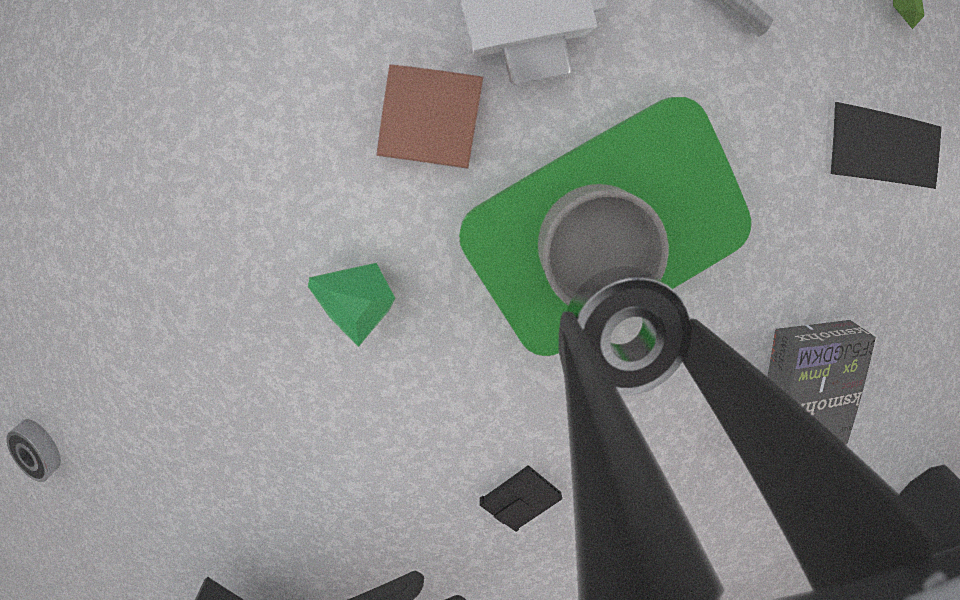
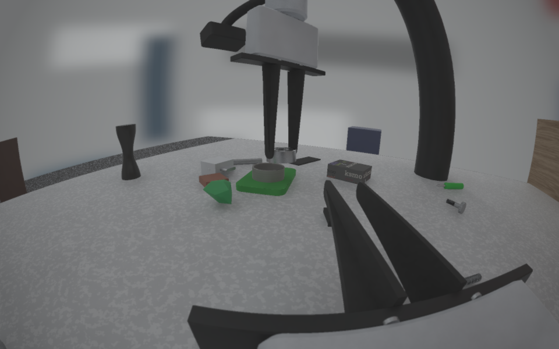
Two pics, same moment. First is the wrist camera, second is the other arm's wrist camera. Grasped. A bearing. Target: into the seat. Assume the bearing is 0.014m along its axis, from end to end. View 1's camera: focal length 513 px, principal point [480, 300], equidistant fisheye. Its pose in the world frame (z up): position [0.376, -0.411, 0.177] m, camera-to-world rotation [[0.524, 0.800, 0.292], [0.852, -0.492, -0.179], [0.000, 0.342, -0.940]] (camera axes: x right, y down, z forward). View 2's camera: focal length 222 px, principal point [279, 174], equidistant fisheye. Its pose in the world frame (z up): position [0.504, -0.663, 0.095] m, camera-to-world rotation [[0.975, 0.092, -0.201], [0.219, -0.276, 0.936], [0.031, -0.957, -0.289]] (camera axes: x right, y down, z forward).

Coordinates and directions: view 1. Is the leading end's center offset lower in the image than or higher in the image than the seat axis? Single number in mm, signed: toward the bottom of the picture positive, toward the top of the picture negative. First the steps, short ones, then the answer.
Leading end at [621, 323], seat at [607, 255]
Gap along the axis ≈ 10.6 mm
Pushed straight in, it lands at [613, 311]
Its miss has a component of 55.9 px toward the bottom of the picture
Scale that way ≈ 2.95 px/mm
Offset = 55.9 / 2.95 = 18.9 mm
Answer: 18.9
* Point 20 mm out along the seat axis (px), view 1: [624, 273]
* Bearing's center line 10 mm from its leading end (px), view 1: [629, 334]
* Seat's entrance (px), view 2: [268, 166]
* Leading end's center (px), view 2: [281, 160]
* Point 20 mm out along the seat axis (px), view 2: [268, 150]
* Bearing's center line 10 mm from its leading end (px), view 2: [281, 152]
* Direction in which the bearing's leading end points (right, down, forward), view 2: [0.01, 0.97, 0.26]
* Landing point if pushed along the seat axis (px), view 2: [280, 168]
